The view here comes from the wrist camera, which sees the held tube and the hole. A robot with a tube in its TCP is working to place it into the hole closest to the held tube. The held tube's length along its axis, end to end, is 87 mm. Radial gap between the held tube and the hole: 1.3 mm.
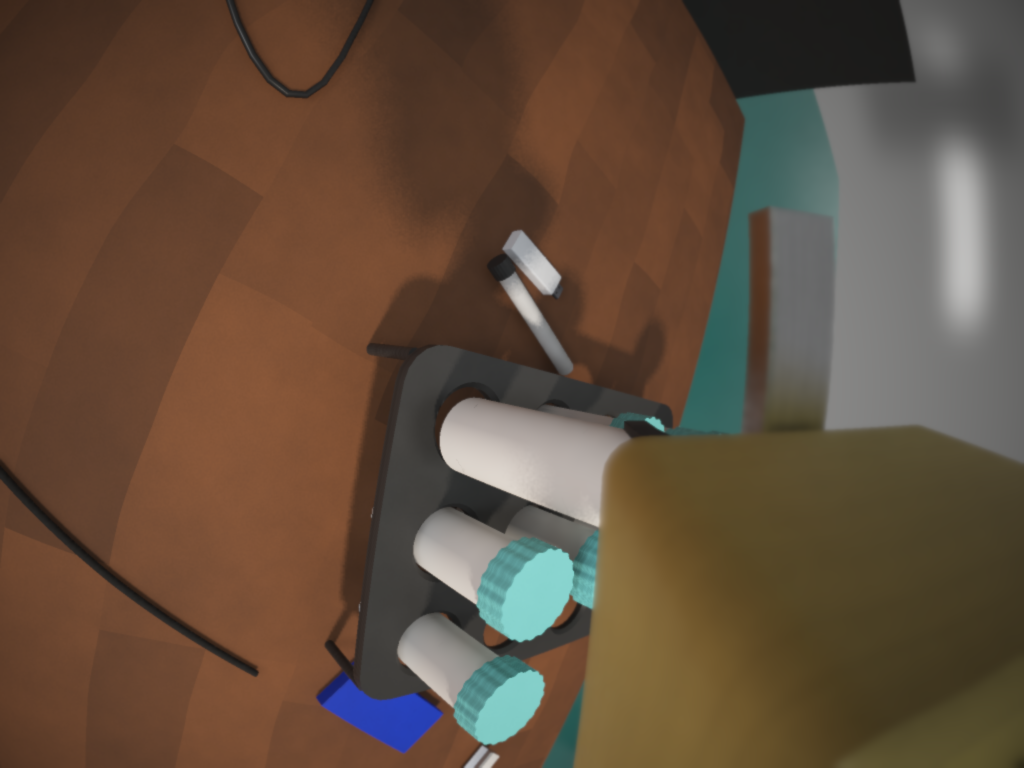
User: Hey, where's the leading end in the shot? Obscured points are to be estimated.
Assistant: (469,435)

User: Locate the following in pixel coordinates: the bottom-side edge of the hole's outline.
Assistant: (459,463)

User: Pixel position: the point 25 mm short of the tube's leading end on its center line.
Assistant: (519,450)

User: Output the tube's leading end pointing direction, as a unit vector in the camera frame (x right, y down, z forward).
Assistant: [-0.69, -0.12, 0.72]

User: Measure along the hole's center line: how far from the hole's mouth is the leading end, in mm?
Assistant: 9 mm

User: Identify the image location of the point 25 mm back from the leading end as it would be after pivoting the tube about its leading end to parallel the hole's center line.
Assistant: (519,450)

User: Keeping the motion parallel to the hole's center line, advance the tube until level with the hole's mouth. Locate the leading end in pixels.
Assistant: (454,430)

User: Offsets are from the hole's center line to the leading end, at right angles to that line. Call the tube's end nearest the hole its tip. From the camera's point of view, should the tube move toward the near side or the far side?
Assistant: Toward the far side.
